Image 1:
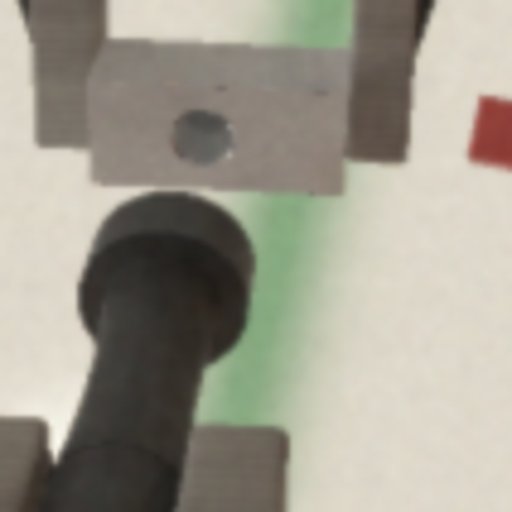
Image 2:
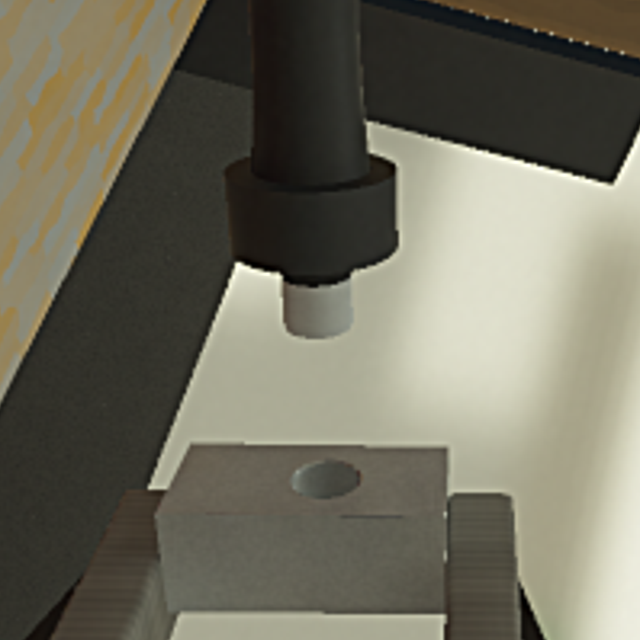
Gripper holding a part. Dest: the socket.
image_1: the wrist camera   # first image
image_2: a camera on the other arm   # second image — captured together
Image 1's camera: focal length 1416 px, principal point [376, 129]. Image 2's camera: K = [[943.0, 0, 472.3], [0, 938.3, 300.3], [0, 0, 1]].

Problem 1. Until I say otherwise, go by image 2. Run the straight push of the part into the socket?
Yes. It's lined up and straight, so guide it straight in.
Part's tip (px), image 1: [184, 217]
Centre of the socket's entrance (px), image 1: [202, 138]
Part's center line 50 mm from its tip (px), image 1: [123, 471]
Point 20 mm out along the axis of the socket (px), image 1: [186, 206]
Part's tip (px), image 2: [318, 325]
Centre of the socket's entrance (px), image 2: [326, 478]
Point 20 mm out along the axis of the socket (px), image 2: [320, 346]
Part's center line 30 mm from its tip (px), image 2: [307, 87]
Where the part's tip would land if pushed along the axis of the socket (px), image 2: [326, 478]
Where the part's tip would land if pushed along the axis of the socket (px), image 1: [203, 138]
